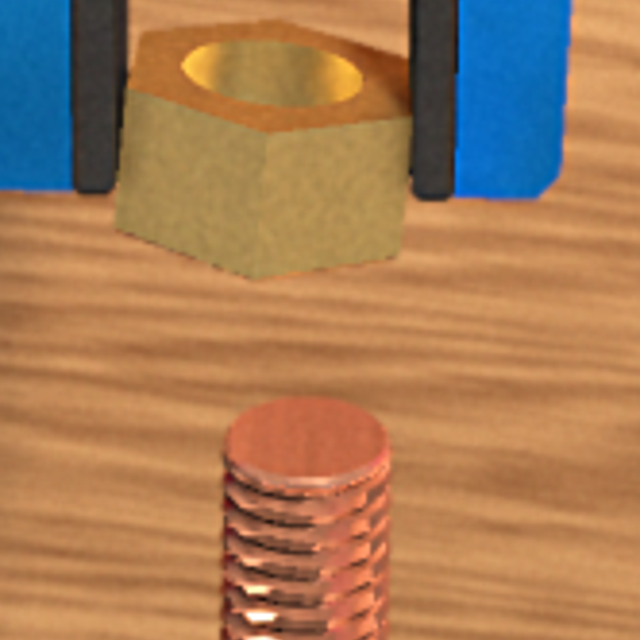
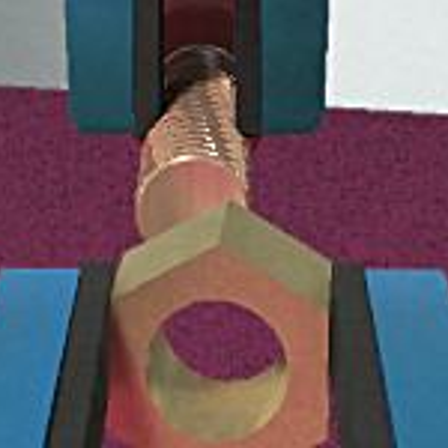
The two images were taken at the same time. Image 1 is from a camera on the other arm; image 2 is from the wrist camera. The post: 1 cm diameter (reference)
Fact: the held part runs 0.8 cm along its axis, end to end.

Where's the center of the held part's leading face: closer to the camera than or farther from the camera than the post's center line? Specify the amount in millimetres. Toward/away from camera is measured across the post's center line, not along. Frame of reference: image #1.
3 mm farther

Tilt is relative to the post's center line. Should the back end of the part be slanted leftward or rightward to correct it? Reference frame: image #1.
It should be slanted leftward.

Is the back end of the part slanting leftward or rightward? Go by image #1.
It slants rightward.
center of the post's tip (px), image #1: [307, 435]
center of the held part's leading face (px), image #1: [259, 212]
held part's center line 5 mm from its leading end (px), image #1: [267, 130]
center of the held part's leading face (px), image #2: [227, 315]
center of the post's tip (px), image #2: [192, 212]
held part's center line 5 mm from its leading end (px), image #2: [221, 347]
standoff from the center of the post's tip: 12 mm
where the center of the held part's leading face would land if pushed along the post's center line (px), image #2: [227, 246]
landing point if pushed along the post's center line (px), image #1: [257, 410]
